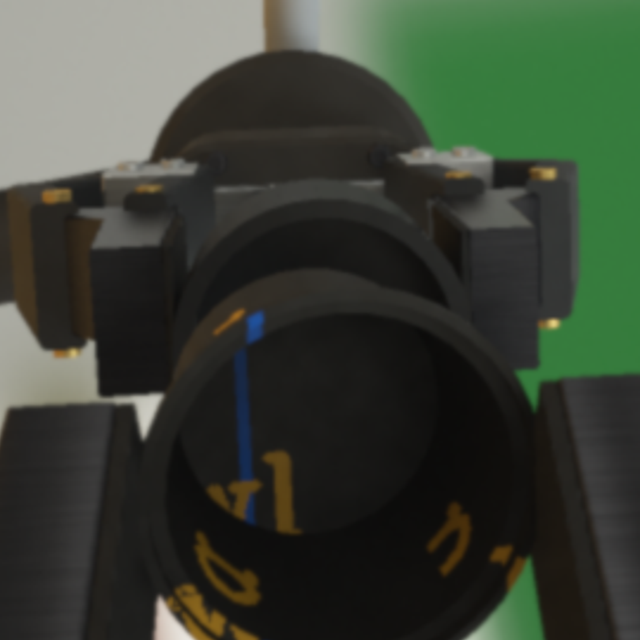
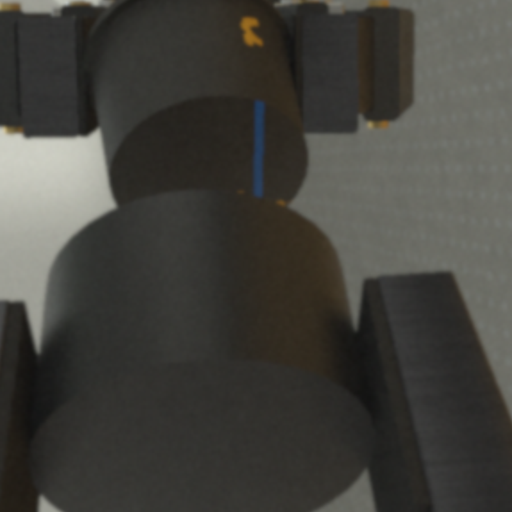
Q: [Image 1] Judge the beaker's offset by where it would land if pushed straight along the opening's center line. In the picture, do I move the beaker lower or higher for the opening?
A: Move it higher in the picture.

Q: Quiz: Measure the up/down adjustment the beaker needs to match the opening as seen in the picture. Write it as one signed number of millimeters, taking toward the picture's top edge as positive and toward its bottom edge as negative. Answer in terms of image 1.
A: +0.7 mm

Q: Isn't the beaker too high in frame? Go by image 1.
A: No

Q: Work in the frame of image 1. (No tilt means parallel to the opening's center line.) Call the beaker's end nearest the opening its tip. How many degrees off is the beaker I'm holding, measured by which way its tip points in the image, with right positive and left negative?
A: -5°

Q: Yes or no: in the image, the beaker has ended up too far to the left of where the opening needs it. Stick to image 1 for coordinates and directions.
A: Yes

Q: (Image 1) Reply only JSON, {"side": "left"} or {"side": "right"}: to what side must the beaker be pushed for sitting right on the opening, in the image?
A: {"side": "right"}
